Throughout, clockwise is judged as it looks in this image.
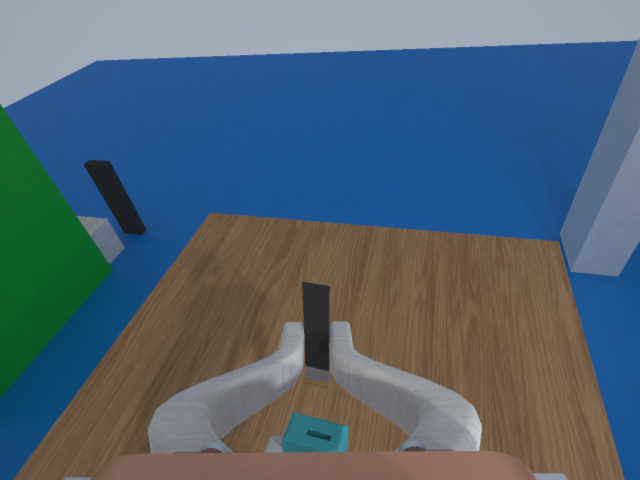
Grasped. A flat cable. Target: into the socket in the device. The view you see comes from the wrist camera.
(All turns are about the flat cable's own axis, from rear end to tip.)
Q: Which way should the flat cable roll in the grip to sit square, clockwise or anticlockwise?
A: Anticlockwise
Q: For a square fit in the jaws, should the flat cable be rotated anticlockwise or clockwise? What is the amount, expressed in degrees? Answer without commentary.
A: 16° anticlockwise
